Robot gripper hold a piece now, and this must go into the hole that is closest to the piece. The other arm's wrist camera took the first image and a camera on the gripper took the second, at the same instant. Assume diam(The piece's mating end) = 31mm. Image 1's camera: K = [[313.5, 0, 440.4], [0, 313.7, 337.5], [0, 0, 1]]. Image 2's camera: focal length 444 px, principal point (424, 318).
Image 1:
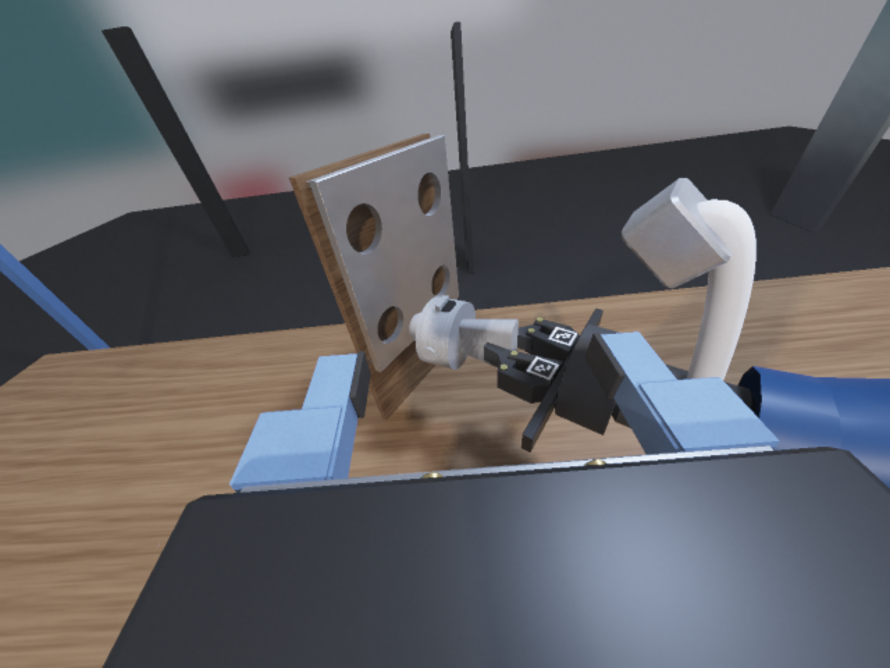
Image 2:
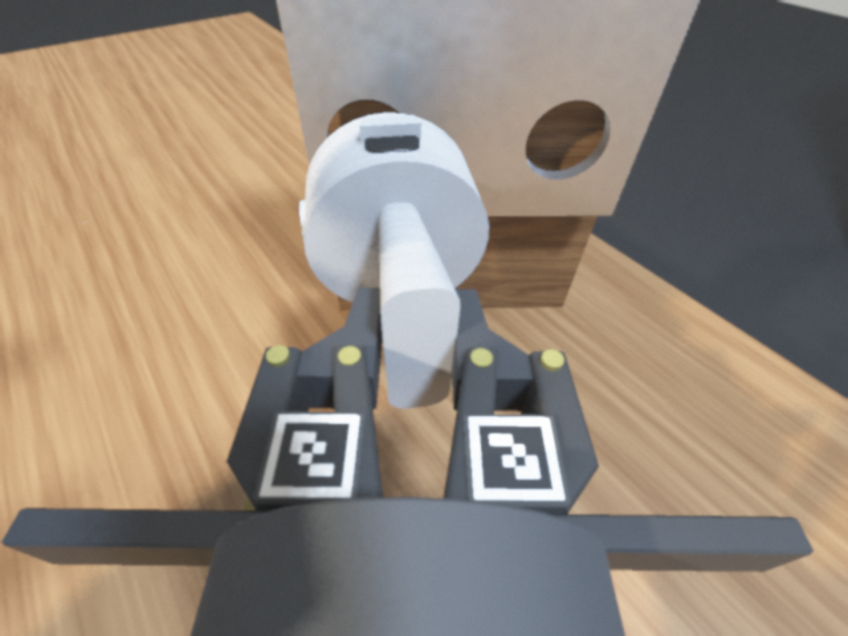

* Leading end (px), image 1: (415, 325)
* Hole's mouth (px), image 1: (391, 324)
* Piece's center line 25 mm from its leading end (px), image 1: (442, 331)
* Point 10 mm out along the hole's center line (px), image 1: (399, 327)
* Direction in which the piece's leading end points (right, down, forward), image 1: [-0.89, -0.21, 0.41]
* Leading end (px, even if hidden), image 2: (384, 168)
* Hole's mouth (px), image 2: (370, 142)
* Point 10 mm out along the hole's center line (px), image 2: (368, 155)
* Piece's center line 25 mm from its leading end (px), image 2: (392, 209)
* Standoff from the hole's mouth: 0.0232 m
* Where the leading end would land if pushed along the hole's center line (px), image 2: (385, 137)
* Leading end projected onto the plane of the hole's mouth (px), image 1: (395, 318)
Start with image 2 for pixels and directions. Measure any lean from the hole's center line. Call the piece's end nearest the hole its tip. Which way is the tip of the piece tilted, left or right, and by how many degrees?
Left, 6.8 degrees
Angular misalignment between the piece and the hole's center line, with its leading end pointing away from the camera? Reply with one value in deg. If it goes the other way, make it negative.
1.1
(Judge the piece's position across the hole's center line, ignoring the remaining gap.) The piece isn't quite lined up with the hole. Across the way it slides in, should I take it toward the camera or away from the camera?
away
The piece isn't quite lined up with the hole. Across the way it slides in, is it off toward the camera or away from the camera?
toward
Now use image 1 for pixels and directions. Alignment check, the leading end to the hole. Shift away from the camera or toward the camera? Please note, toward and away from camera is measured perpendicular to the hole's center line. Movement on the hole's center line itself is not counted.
Toward
